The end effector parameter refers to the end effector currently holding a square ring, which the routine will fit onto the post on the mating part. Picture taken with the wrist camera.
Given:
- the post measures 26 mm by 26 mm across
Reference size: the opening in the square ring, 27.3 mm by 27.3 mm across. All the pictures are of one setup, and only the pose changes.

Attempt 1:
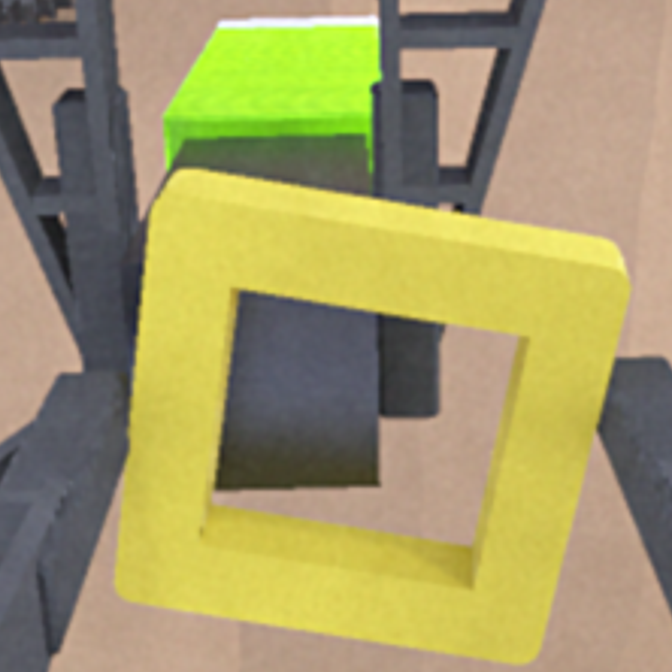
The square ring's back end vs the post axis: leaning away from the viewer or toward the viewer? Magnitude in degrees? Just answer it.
3° away
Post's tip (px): [254, 379]
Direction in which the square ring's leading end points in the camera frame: [0.05, -0.40, 0.91]
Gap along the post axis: 8 mm

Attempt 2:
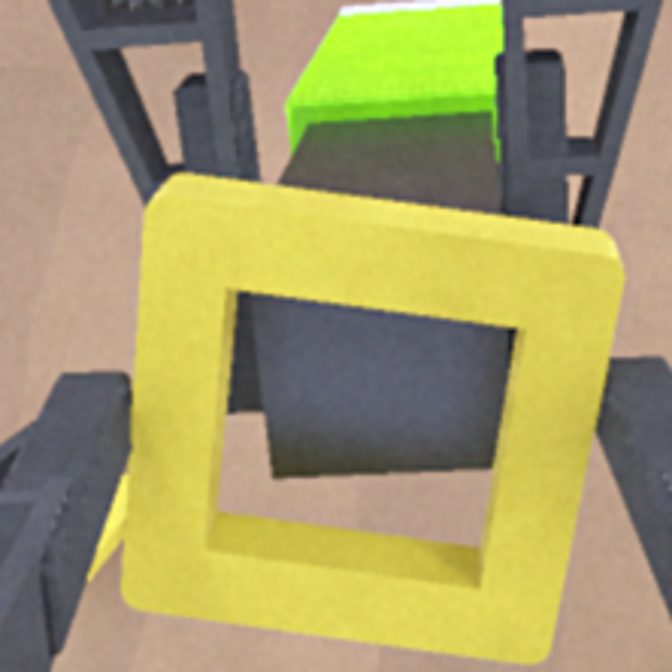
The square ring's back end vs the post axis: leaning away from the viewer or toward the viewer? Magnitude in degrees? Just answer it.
0°
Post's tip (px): [382, 361]
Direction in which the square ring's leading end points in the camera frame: [0.06, -0.37, 0.93]
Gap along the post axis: 7 mm
